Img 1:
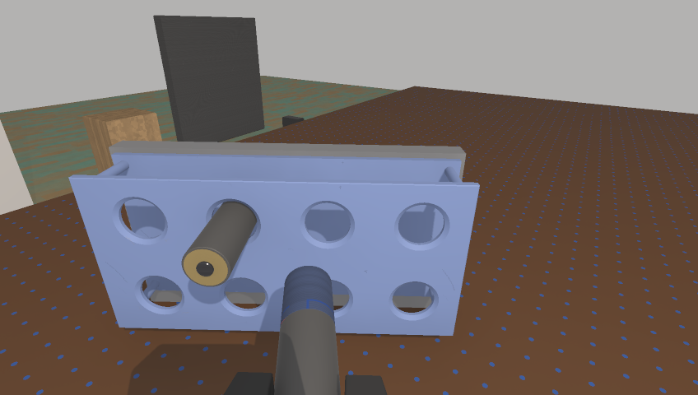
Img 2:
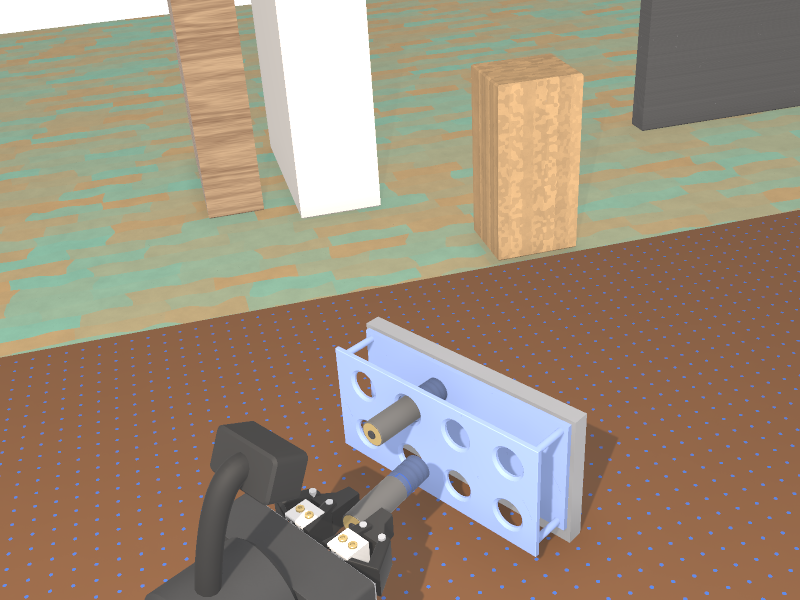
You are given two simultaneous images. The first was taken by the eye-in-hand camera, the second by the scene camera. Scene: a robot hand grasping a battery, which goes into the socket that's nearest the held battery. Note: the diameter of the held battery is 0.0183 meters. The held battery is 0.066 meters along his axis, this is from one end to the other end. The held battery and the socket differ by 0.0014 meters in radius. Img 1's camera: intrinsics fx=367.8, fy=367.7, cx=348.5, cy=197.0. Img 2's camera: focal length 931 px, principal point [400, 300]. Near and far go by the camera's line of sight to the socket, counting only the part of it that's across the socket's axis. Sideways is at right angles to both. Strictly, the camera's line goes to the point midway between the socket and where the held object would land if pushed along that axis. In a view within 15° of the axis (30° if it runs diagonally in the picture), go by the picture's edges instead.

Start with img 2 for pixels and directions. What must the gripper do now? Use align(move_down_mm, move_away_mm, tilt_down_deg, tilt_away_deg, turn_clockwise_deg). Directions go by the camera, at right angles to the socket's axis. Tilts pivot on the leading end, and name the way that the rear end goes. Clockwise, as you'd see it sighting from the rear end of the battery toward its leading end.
align(-1.7, -10.4, -5, 5, 0)
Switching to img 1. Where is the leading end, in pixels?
[308, 284]
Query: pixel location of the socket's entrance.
[327, 225]
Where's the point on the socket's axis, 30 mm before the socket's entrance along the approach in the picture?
[321, 264]
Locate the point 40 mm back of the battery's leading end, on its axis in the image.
[307, 370]
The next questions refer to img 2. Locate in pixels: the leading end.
[418, 466]
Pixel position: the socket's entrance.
[455, 435]
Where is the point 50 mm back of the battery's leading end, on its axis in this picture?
[369, 512]
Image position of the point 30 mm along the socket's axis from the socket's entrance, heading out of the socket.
[424, 458]
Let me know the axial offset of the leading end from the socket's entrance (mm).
31 mm
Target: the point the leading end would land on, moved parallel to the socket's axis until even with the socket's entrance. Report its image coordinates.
[449, 443]
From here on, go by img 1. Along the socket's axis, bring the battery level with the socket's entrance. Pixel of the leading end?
[316, 242]
